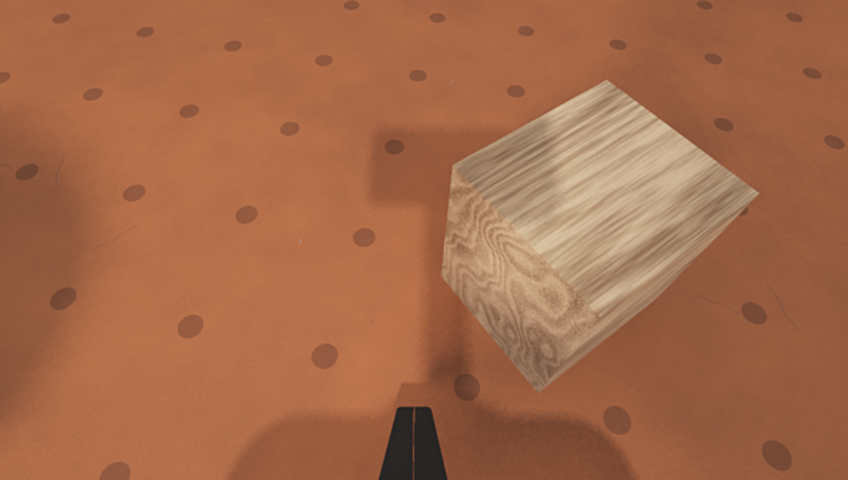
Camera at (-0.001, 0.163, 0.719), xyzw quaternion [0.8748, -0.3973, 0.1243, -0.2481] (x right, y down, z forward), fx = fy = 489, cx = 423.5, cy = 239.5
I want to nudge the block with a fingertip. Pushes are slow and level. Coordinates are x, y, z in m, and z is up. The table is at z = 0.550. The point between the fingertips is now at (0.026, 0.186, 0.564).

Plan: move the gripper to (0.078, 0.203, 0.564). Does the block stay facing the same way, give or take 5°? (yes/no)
no

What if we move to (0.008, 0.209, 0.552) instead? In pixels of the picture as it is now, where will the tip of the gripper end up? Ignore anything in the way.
(325, 416)

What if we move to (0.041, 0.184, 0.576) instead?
(454, 366)
